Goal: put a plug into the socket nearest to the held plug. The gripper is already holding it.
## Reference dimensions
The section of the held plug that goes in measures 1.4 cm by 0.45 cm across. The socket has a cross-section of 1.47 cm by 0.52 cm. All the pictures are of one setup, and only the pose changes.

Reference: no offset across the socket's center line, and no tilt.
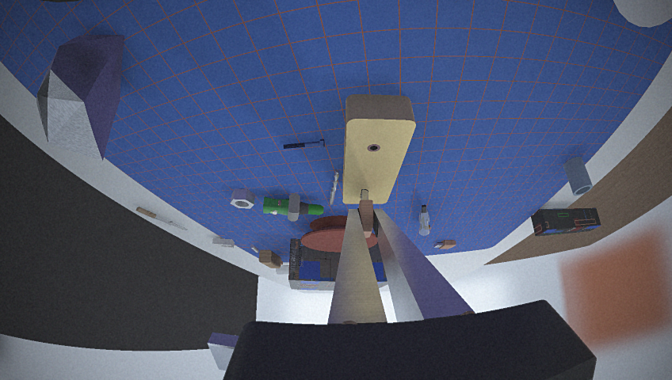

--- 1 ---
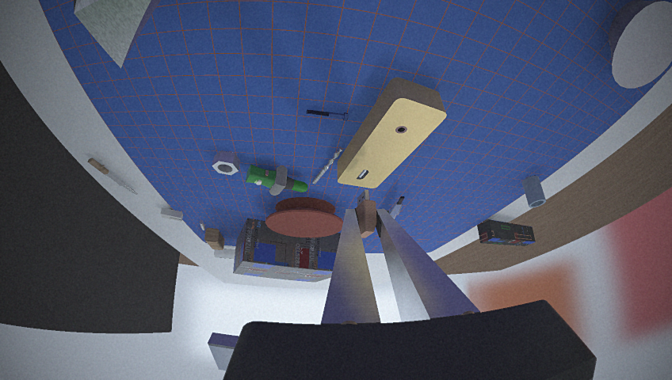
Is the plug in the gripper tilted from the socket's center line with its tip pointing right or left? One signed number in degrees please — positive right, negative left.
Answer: 0

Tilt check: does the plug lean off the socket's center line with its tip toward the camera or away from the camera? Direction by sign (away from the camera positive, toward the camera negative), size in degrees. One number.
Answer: 0

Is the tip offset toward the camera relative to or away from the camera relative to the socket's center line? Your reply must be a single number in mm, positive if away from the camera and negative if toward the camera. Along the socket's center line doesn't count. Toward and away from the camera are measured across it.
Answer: 0

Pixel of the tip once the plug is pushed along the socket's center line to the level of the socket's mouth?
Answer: [362, 174]

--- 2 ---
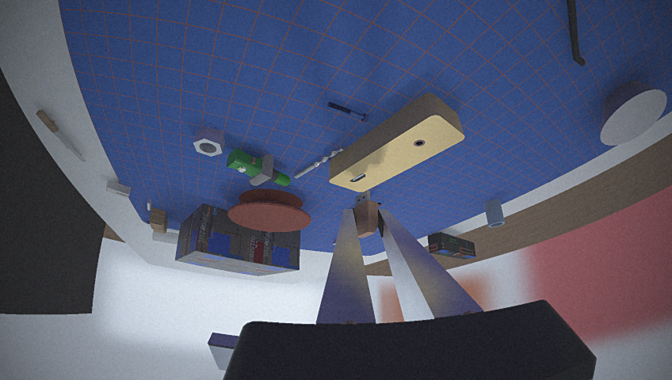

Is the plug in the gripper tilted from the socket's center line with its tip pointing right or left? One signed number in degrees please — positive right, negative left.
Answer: 0

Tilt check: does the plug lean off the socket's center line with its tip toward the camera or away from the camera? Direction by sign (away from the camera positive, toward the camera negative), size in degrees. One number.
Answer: 0

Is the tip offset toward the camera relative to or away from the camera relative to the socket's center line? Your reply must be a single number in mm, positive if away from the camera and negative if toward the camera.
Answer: 3

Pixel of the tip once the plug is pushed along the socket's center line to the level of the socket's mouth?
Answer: [362, 179]
